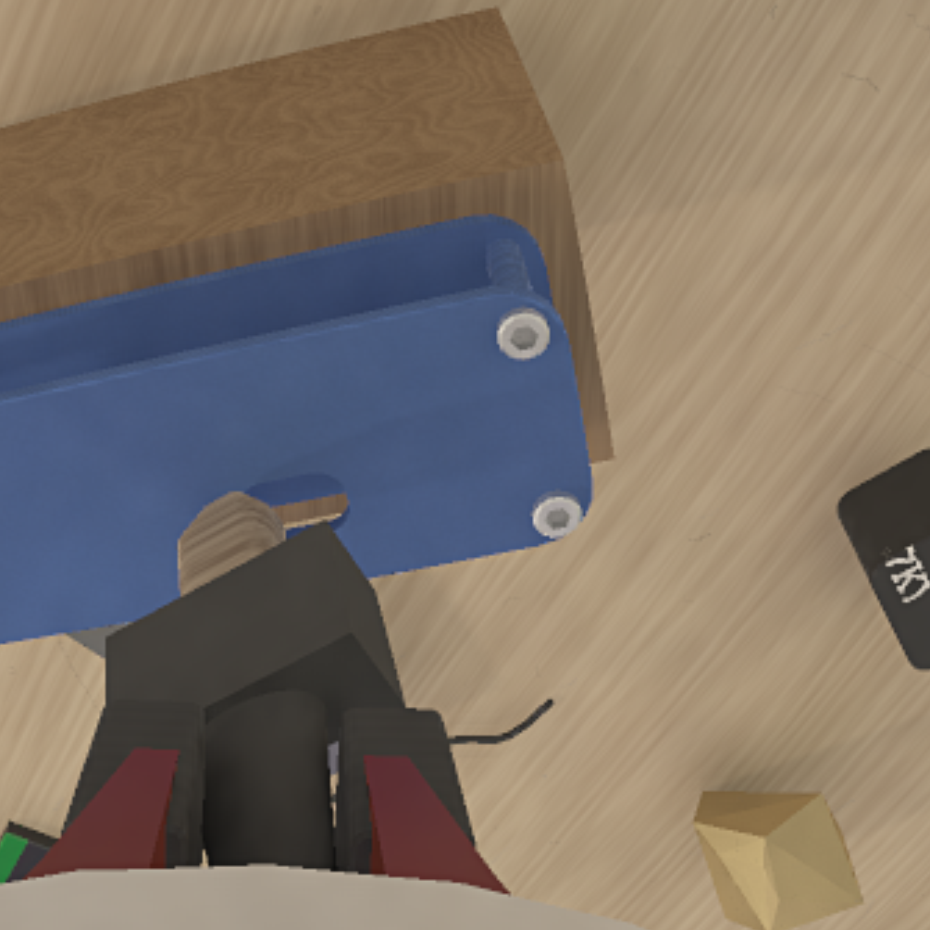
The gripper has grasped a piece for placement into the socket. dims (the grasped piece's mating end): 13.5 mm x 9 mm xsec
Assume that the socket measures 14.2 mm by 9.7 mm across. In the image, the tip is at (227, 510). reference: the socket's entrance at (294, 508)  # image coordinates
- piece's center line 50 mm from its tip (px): (261, 777)
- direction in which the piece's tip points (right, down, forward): [-0.08, -0.50, 0.86]
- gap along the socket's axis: 3.5 mm
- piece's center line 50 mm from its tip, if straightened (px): (195, 790)
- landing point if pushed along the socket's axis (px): (228, 495)
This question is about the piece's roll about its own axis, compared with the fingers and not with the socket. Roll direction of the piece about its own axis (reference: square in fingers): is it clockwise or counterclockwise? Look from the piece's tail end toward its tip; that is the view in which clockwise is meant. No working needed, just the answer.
counterclockwise
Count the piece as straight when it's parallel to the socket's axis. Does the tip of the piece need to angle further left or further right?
Further right
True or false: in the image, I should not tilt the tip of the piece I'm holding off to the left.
True
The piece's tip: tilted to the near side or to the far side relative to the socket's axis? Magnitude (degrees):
far side, 3 deg
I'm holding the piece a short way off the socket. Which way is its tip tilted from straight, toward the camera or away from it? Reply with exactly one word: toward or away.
away
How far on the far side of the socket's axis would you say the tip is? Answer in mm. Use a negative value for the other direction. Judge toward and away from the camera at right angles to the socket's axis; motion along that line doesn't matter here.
-1.2
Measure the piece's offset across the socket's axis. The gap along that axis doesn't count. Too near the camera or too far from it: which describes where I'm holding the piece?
Too near the camera.
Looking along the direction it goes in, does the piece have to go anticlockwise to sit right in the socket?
No
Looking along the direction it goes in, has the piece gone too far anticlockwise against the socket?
Yes
